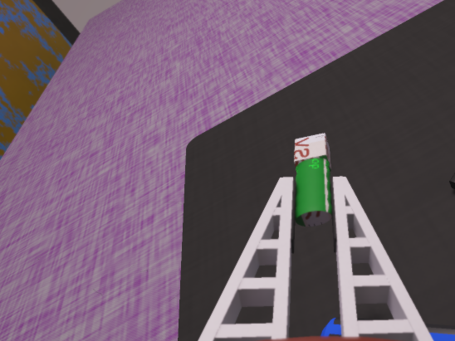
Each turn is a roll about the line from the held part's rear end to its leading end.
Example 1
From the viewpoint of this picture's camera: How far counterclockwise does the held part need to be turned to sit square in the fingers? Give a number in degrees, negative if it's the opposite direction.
-14

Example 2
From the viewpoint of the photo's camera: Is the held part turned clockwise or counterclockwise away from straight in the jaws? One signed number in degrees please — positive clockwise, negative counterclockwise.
-14

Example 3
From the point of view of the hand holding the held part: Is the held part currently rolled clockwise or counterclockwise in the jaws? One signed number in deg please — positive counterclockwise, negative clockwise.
+14

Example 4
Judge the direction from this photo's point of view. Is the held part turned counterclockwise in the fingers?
yes
